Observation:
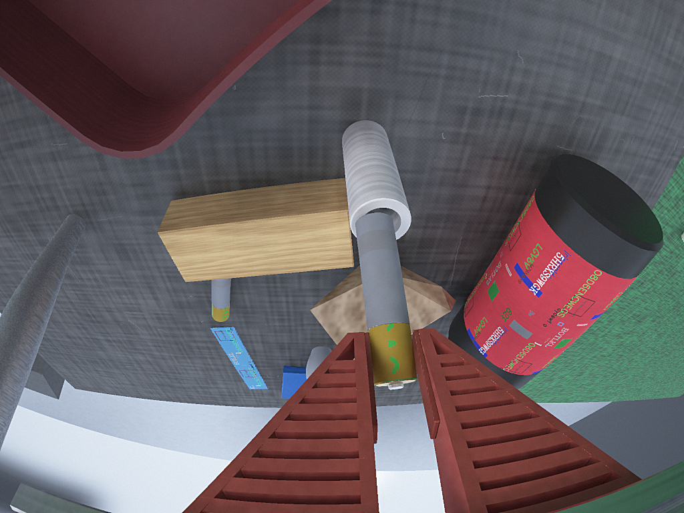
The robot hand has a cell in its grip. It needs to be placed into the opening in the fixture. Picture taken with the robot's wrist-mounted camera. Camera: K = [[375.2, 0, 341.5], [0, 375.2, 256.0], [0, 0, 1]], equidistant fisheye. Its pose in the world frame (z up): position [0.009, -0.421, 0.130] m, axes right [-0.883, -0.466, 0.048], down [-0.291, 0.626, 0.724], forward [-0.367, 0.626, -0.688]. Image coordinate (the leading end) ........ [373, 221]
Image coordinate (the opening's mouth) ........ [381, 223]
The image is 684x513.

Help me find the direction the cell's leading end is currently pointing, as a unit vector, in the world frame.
[0.18, -0.26, -0.95]

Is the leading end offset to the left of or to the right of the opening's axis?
left

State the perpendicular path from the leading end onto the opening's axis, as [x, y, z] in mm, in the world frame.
[-3.7, 1.6, 0.0]

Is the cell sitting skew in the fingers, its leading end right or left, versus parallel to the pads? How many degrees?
left, 3°

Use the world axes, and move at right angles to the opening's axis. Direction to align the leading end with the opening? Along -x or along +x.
-x

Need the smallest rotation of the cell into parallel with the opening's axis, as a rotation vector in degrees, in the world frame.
[15, 11, 0]

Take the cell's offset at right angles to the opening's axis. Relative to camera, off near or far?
Near

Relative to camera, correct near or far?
Far

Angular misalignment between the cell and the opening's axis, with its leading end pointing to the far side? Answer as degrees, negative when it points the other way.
-18

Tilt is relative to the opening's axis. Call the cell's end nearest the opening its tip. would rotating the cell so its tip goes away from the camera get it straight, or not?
yes

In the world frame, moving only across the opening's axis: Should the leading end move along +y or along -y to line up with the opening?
+y

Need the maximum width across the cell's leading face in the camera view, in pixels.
36 px

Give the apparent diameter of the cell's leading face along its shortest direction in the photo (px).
18 px

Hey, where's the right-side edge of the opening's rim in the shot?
[401, 220]

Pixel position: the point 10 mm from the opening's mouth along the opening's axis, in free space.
[385, 248]

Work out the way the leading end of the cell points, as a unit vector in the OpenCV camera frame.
[-0.09, -0.90, 0.42]

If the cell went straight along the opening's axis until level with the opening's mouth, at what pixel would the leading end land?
[372, 215]
